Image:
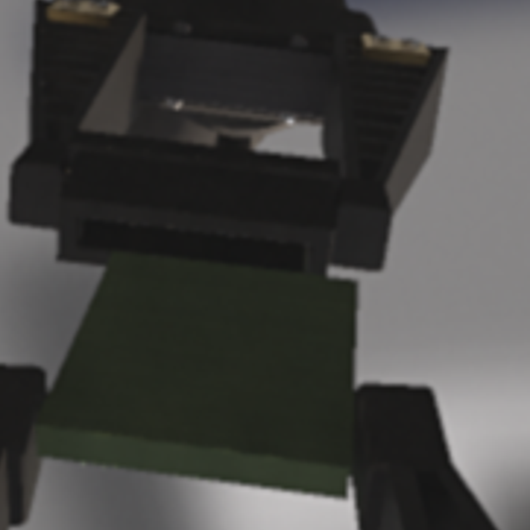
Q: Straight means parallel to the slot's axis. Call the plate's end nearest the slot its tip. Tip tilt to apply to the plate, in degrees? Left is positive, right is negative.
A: +5°
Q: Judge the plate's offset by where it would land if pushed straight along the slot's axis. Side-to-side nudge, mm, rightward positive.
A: -7.2 mm
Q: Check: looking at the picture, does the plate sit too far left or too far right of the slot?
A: Too far right
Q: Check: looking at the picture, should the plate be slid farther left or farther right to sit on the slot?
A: Farther left
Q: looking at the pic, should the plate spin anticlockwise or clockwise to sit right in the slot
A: clockwise
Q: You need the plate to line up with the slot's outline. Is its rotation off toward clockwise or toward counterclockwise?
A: It's off toward counterclockwise.
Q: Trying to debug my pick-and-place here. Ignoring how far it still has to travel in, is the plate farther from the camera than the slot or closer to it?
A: Closer
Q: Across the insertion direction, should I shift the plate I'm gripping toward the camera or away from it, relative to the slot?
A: I should shift it away from the camera.
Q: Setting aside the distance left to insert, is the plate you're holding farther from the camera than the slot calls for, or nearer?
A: Nearer
